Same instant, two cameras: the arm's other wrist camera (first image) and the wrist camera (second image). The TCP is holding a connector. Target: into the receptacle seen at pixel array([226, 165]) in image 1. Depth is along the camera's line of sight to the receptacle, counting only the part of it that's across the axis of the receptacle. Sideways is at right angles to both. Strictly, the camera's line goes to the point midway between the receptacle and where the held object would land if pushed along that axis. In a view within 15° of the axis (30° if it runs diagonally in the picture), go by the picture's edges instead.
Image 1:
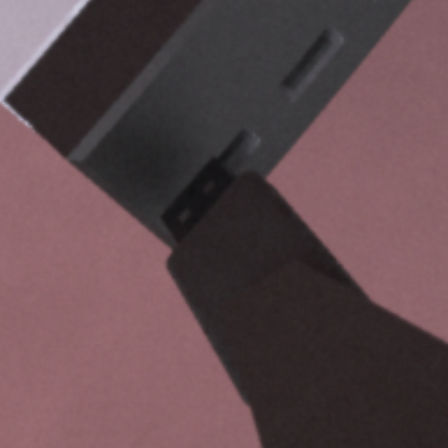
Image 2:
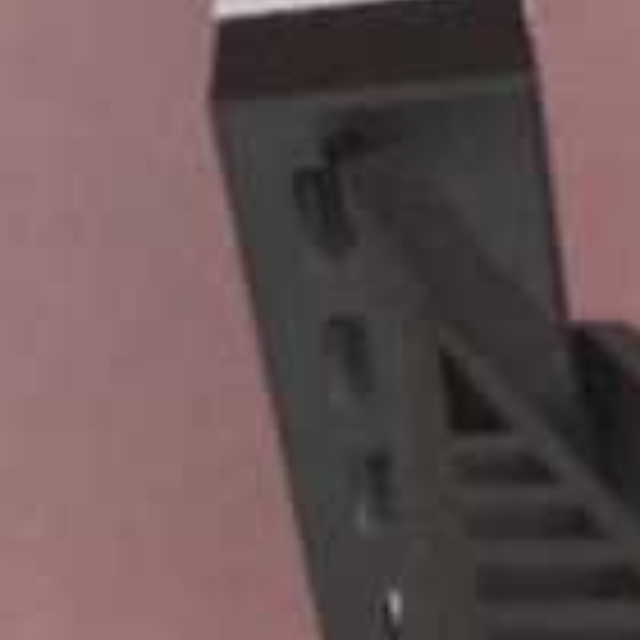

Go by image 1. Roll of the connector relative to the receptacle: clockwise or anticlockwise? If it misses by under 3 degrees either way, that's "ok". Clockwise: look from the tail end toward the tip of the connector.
Anticlockwise
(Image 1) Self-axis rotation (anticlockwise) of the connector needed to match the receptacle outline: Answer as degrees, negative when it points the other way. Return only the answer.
-5
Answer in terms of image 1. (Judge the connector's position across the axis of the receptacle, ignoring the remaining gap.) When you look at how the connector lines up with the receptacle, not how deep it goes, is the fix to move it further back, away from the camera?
Yes
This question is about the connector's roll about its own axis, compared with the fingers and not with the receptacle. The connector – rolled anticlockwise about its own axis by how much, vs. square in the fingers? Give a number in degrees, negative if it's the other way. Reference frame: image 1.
19
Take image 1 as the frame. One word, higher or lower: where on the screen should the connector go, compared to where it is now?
higher
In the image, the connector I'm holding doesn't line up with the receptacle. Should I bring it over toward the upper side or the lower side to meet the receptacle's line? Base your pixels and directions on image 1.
upper
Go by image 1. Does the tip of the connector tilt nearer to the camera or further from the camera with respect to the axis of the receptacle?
Further
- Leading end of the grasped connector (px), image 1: [196, 194]
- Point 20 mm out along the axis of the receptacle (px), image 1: [306, 229]
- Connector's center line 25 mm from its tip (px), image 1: [250, 269]
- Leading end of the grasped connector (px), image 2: [352, 181]
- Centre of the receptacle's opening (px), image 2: [322, 216]
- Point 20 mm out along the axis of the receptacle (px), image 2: [320, 331]
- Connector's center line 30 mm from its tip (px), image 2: [454, 316]
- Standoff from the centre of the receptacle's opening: 3.2 mm
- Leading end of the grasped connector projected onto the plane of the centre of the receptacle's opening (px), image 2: [352, 165]
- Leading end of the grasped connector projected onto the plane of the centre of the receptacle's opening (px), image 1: [184, 184]
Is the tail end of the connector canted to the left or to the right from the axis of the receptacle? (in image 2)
Right
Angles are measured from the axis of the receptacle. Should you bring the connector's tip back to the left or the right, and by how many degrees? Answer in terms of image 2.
The right, 16°
